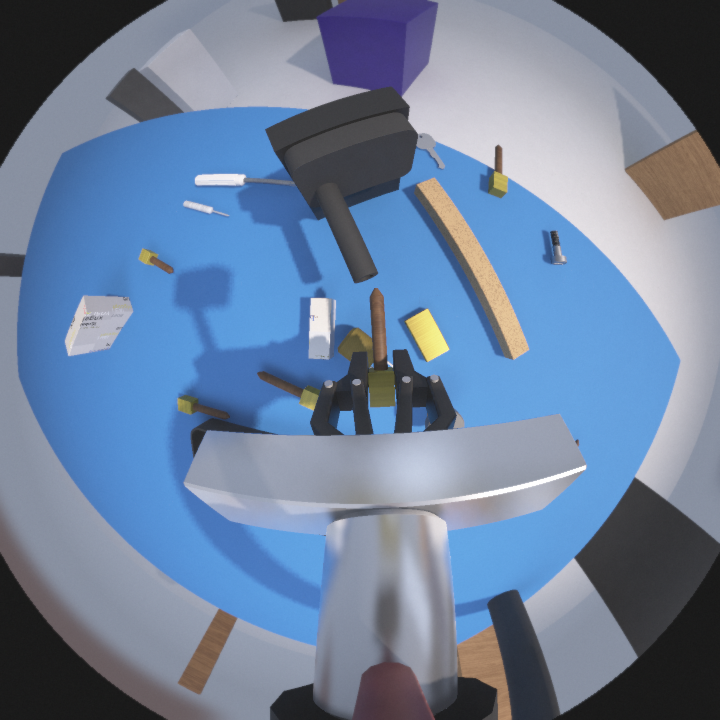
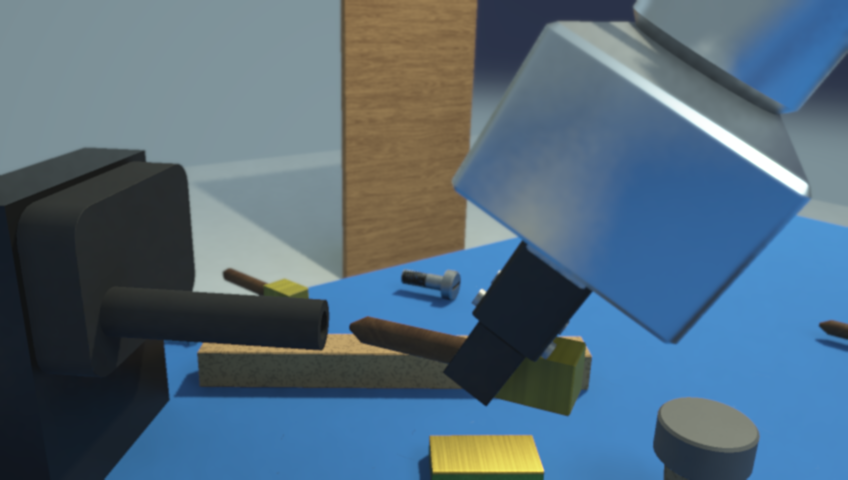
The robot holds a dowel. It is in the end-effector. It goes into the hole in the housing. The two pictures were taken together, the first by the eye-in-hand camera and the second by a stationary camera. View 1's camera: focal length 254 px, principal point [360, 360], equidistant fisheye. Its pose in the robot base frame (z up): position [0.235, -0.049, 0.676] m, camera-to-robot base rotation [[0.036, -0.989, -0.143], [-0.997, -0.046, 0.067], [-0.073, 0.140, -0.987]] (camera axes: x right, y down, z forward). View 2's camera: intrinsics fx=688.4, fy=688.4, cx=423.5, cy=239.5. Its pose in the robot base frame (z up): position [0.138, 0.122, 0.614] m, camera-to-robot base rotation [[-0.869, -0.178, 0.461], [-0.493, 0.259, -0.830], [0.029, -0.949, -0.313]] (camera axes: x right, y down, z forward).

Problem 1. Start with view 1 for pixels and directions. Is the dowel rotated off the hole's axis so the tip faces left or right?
Right
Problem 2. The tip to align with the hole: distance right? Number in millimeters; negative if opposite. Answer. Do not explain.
-3
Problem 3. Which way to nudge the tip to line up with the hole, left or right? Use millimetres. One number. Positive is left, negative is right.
3
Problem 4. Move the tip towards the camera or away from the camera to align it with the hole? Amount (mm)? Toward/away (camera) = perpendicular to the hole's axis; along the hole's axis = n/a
1 mm towards
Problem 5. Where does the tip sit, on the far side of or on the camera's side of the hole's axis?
Far side
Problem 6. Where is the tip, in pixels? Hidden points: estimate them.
[375, 288]
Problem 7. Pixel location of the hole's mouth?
[366, 278]
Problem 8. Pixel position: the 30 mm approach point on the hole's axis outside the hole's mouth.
[384, 321]
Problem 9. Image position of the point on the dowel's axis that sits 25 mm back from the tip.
[378, 327]
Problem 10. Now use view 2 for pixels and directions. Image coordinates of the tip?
[350, 326]
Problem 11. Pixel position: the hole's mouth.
[323, 325]
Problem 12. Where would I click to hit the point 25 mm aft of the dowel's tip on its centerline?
[420, 342]
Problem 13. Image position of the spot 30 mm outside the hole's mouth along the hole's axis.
[416, 331]
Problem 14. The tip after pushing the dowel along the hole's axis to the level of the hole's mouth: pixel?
[326, 324]
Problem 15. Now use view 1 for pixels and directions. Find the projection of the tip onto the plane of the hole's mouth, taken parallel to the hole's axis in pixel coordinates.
[370, 276]
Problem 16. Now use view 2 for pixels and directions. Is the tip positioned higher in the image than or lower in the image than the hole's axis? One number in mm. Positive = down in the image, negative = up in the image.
0
